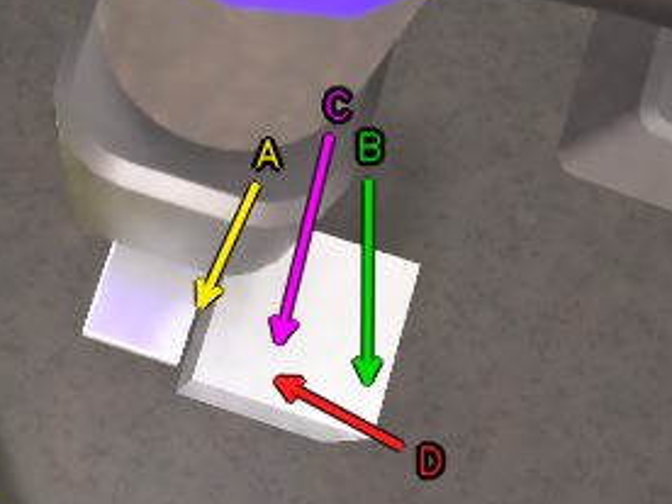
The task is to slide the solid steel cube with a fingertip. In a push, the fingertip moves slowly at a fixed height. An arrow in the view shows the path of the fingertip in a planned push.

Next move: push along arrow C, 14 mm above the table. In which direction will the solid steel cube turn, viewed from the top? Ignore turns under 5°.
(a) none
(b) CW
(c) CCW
a

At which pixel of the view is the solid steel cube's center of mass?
(287, 333)

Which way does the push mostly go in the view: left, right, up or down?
down

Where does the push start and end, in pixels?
From (329, 137) to (279, 340)
